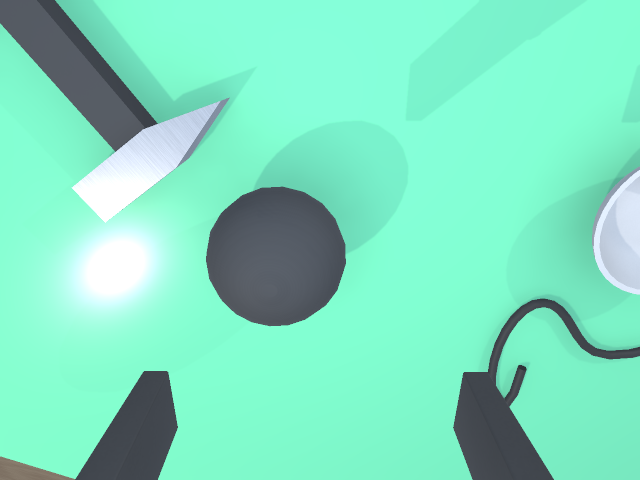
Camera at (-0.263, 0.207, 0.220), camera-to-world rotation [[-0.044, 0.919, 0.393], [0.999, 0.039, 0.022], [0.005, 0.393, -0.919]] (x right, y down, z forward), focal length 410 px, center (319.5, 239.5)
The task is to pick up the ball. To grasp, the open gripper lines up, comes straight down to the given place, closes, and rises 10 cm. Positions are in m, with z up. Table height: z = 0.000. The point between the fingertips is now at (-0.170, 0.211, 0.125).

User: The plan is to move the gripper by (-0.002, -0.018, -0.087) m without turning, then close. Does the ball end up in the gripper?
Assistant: Yes.
